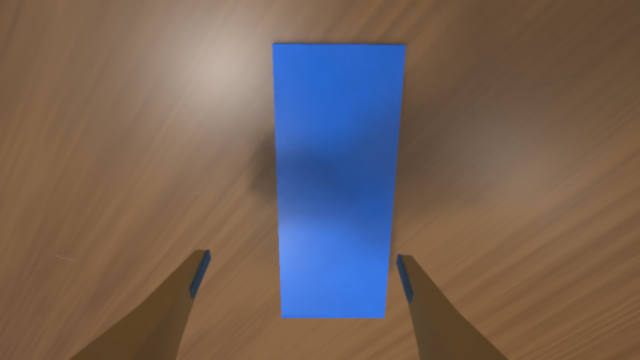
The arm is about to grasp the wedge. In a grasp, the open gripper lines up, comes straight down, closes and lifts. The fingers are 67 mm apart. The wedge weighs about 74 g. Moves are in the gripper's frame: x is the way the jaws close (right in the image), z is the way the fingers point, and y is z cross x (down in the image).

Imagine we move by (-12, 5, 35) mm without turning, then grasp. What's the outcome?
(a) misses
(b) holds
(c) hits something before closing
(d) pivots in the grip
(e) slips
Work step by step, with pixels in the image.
Open fingertips: (208, 209) and (354, 213)
Their height above the table: 3 mm
Way in: a finger hits the wedge at (359, 237).
Answer: c

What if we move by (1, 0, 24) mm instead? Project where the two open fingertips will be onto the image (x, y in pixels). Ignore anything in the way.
(229, 215) and (386, 219)

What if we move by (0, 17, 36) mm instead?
(237, 229) and (375, 233)

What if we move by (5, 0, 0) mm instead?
(225, 254) and (411, 258)

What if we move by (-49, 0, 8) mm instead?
(86, 235) and (264, 239)

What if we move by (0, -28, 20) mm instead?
(216, 159) and (396, 165)
